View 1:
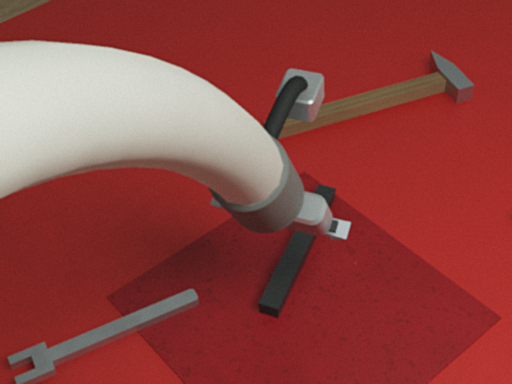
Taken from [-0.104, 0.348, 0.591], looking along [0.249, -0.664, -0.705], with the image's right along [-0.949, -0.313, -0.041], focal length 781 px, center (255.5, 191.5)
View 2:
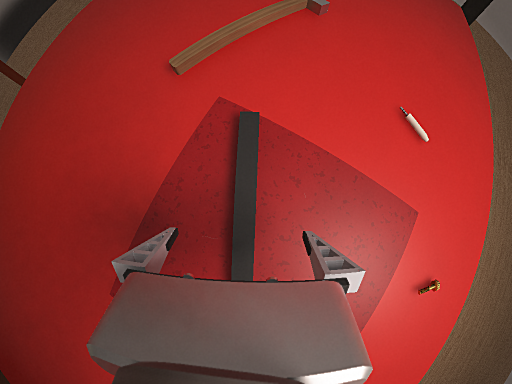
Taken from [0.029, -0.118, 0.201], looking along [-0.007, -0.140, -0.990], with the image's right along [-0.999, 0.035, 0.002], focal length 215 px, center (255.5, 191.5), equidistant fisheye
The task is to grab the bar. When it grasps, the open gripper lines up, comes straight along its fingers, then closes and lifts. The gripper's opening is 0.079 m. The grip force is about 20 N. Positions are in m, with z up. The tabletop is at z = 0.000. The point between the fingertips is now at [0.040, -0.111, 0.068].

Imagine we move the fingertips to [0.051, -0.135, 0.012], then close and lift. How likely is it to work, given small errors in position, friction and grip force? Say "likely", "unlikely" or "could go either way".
could go either way
